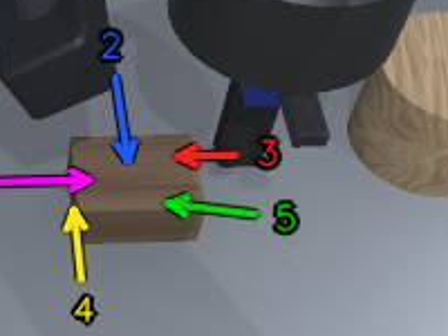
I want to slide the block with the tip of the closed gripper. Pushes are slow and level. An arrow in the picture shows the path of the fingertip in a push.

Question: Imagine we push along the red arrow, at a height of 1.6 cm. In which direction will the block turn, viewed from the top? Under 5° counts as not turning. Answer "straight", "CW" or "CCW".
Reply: CCW
